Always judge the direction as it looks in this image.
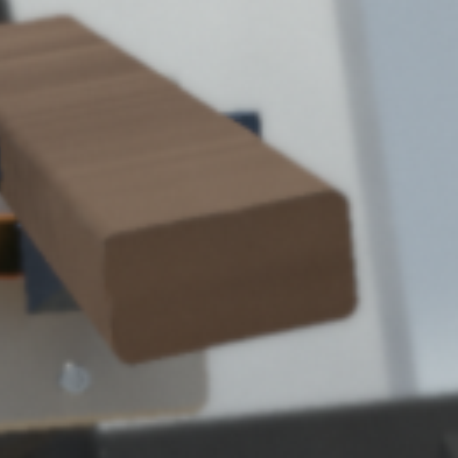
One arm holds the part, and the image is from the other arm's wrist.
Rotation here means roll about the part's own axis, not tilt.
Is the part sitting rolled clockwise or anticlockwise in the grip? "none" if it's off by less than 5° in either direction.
anticlockwise

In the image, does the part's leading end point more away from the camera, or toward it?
toward
